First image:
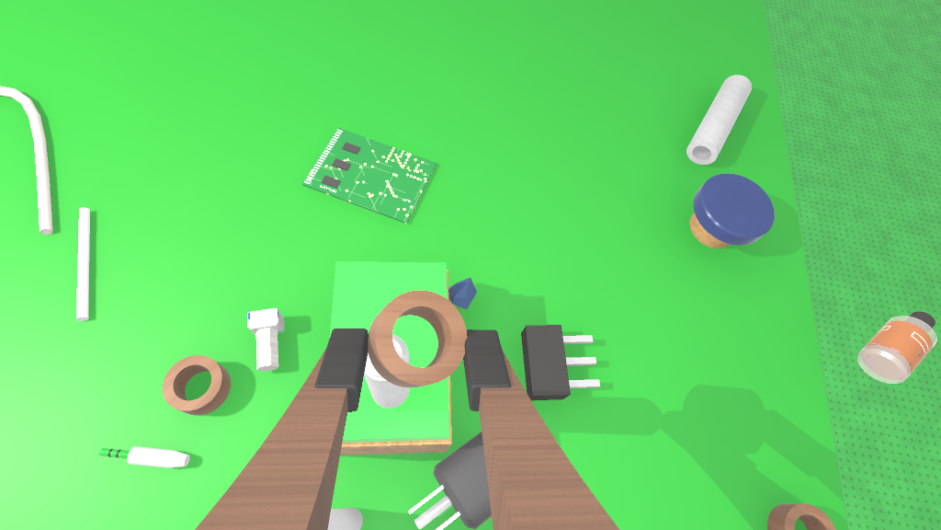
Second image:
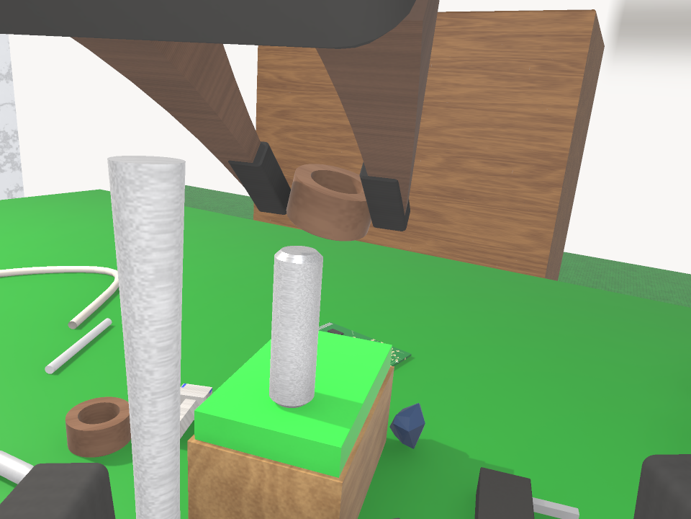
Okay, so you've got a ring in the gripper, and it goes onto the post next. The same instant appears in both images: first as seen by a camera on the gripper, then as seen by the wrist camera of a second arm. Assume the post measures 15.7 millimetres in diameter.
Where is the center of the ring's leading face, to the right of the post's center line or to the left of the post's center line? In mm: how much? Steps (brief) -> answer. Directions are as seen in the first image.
Lower end at x=411, y=342, post at x=383, y=354
Gap along the axis ≈ 10.8 mm
Pushed straight on, it lands at x=411, y=352
Its miss has a component of 27.3 px to the right
Scale that way ≈ 3.19 px/mm
Offset = 27.3 / 3.19 = 8.6 mm
Final answer: right, 8.6 mm

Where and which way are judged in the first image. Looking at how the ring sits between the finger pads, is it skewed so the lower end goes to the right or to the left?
left

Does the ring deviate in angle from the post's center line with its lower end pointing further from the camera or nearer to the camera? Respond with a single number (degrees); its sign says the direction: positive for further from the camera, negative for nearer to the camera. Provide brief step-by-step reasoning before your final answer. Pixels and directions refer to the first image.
Lower end at x=411, y=342
10 mm back along its center line: x=419, y=338
If it were straight, that would be at x=411, y=332
The difference has a component of 6.0 px nearer to the camera
At about 3.42 px/mm, that's 6.0 / 3.42 = 1.8 mm
Its top leans asin(1.8 / 10) = 10° that way, so its lower end points further from the camera
Final answer: +10

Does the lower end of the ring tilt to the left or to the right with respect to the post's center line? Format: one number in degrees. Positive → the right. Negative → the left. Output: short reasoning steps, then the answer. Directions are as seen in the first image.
Lower end at x=411, y=342
10 mm back along its center line: x=419, y=338
If it were straight, that would be at x=411, y=332
The difference has a component of 7.9 px to the right
At about 3.58 px/mm, that's 7.9 / 3.58 = 2.2 mm
Its top leans asin(2.2 / 10) = 13° that way, so its lower end points to the left
Final answer: -13
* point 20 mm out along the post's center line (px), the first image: x=380, y=335
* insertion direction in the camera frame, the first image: [-0.11, 0.43, 0.90]
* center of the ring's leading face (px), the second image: x=327, y=220
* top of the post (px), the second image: x=299, y=250
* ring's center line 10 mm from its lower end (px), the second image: x=335, y=191
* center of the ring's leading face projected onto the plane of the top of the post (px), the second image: x=325, y=253

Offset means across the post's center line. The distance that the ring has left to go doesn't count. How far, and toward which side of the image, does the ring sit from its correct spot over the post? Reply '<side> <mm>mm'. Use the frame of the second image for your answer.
right 8.3mm

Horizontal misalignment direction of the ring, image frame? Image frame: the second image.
right
